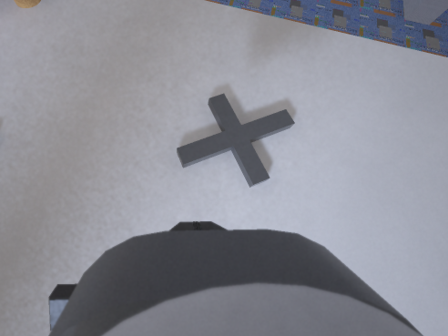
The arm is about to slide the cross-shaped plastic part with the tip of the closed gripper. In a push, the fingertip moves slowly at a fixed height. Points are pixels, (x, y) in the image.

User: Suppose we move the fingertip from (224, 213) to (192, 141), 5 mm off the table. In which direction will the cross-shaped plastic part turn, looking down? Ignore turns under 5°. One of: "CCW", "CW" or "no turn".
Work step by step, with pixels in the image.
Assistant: In the image, it goes mostly up.
The center of mass is at (236, 137).
The push's line passes left of the center of mass.
Pushing up, left of the center of mass, turns it clockwise.
Answer: CW
